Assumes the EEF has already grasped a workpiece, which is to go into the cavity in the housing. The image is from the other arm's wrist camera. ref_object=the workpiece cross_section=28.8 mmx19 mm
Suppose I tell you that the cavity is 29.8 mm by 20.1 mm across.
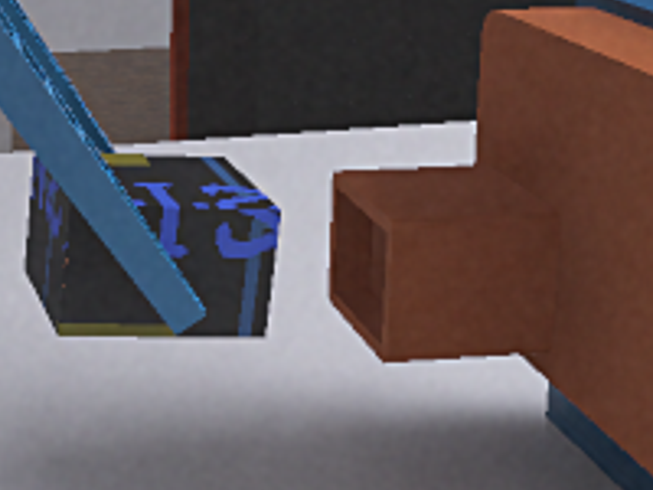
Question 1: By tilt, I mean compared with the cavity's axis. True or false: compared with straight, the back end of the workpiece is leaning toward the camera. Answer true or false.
true

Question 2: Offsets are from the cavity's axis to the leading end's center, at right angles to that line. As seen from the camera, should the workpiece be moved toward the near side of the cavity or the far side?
far

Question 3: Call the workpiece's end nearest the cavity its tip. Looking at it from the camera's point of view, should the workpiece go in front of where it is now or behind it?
behind

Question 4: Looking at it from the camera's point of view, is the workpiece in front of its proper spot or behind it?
front

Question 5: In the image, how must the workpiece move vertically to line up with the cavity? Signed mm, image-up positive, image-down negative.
-4 mm

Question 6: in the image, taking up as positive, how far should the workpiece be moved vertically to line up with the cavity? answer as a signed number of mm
-4 mm

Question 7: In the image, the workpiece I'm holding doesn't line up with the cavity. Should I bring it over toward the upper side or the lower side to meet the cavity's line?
lower

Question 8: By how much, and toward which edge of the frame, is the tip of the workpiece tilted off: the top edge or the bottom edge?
4° toward the bottom edge

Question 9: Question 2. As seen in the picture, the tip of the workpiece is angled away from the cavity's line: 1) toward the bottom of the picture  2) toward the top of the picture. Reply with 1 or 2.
1

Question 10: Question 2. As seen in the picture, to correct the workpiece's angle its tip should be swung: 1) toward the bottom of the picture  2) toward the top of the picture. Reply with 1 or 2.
2
